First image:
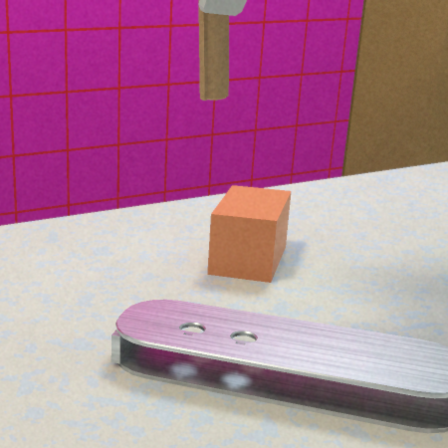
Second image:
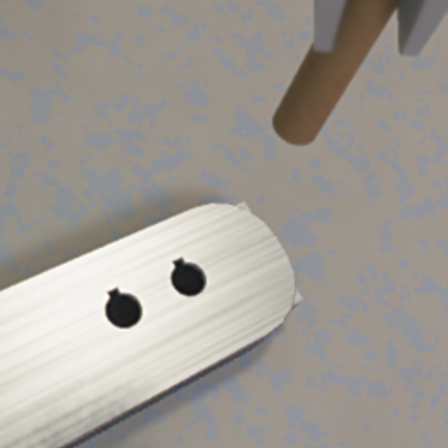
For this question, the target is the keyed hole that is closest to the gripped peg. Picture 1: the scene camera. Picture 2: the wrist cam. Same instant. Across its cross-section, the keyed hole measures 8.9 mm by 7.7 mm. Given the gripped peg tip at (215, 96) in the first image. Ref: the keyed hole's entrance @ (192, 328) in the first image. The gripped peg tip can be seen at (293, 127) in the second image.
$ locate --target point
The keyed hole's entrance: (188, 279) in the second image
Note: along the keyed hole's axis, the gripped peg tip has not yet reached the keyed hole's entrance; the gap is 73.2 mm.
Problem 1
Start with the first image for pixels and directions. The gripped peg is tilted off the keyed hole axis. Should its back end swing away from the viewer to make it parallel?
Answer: yes
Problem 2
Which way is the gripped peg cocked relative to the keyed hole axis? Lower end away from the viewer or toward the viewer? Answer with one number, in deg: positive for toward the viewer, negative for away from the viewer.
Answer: -5.0
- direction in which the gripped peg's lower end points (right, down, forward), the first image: [0.07, 0.88, 0.47]
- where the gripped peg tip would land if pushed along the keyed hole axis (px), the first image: (201, 329)
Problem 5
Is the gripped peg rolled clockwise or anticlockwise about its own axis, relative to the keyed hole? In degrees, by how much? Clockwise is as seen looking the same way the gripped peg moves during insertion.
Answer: 31.6° clockwise
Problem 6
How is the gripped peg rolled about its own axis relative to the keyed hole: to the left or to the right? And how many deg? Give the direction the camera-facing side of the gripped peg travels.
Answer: 31.6° left
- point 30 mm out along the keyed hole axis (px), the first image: (197, 239)
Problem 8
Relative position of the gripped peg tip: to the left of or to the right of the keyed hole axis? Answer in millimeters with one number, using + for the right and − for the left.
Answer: 3.0
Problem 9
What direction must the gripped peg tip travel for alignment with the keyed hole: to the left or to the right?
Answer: left
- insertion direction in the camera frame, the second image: [-0.36, 0.42, 0.83]
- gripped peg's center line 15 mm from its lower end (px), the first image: (215, 42)
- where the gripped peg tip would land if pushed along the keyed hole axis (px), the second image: (177, 285)
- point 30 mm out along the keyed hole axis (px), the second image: (227, 227)
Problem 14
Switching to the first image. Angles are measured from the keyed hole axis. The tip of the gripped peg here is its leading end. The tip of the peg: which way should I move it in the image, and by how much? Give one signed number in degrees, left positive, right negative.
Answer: 3.6°
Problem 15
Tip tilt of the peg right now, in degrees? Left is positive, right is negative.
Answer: -3.6°
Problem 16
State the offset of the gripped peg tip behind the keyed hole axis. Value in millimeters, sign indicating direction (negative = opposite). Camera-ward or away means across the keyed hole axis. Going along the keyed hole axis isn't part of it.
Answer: -0.6
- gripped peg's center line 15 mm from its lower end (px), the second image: (328, 68)
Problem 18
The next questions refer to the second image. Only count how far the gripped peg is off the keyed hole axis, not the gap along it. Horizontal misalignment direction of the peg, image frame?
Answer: left
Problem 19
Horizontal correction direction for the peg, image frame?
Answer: right
